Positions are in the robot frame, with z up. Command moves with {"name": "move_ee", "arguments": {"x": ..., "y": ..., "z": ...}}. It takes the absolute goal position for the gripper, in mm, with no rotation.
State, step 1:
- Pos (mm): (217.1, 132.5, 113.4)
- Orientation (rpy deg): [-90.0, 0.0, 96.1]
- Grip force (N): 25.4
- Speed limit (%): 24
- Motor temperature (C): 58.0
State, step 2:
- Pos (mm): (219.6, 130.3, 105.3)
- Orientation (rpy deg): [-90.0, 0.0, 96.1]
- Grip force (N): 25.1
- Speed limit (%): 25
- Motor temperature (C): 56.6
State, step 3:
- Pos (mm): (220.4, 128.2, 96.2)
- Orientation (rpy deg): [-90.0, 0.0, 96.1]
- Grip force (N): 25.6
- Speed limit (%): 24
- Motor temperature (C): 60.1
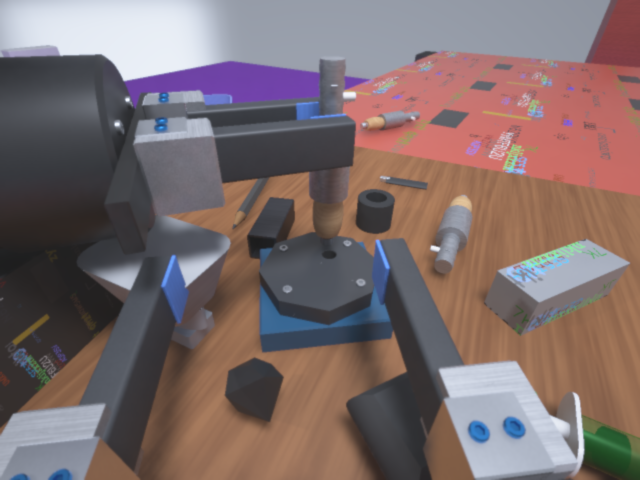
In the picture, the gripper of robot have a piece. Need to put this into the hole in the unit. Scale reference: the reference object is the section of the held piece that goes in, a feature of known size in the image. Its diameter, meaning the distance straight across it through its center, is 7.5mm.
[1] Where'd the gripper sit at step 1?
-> (217.1, 132.5, 113.4)
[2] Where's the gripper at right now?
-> (220.4, 128.2, 96.2)
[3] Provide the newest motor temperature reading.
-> 60.1 C
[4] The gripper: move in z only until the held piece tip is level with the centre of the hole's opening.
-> {"name": "move_ee", "arguments": {"x": 220.4, "y": 128.2, "z": 93.3}}
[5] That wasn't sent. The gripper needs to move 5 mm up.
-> {"name": "move_ee", "arguments": {"x": 220.4, "y": 128.2, "z": 101.2}}
